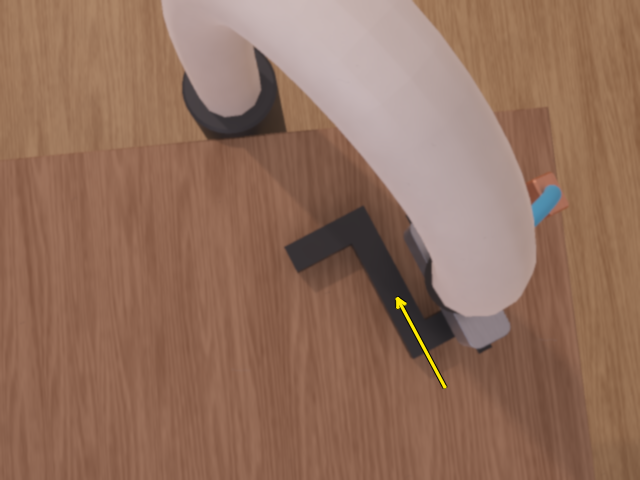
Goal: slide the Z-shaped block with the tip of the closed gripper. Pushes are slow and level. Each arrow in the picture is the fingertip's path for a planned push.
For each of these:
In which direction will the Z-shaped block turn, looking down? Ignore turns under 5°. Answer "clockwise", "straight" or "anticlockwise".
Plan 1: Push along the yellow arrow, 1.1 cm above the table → straight
